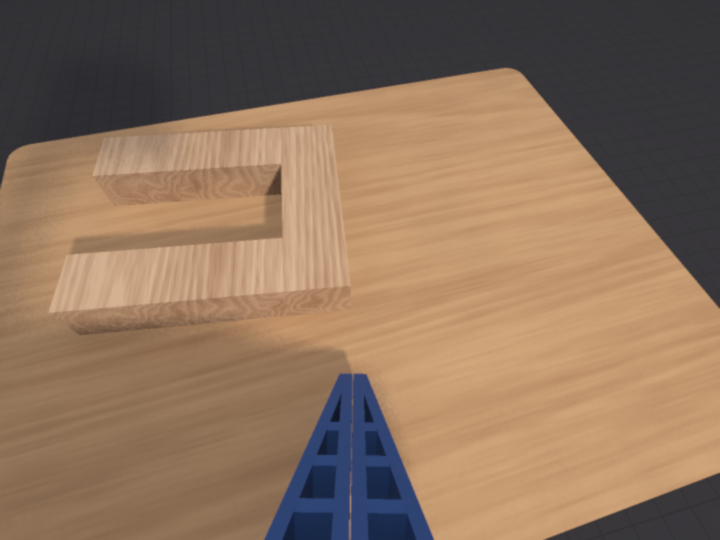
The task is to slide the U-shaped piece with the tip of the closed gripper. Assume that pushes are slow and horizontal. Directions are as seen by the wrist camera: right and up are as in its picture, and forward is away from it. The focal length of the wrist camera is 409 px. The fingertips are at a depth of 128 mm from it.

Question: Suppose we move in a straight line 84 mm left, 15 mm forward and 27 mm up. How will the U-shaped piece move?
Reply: It slides, and turns clockwise by about 10° (seen from above).

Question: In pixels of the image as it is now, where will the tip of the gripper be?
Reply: (113, 297)

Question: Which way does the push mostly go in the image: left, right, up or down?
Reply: left

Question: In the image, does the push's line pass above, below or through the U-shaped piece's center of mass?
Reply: Below it

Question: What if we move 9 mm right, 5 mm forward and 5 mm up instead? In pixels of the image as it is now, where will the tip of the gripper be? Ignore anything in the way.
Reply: (380, 368)
